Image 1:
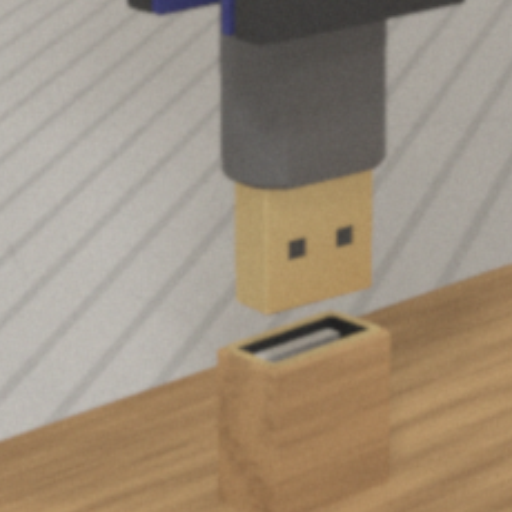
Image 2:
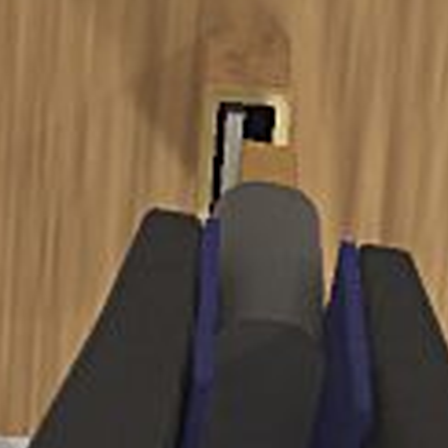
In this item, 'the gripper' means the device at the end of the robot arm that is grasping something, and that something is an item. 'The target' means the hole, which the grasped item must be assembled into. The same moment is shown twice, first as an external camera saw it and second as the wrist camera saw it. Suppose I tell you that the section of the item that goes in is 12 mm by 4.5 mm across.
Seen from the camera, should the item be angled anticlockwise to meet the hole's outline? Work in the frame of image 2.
Yes

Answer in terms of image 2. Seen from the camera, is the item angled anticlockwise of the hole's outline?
No

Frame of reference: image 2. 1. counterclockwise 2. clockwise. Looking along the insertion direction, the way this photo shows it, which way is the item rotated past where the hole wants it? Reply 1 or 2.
2

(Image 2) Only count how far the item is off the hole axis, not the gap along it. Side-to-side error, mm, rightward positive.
1.3 mm

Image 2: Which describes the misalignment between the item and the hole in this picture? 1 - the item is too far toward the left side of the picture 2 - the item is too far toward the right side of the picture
2

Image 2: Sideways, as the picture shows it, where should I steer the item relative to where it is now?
Further left

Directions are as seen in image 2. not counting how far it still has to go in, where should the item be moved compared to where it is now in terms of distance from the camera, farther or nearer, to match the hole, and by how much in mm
nearer, 1.4 mm

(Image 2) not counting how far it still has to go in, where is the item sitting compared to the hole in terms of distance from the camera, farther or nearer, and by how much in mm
farther, 1.4 mm

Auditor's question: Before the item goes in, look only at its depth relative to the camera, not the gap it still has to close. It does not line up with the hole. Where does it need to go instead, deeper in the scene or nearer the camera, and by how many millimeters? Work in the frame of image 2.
Nearer the camera, 1.4 mm
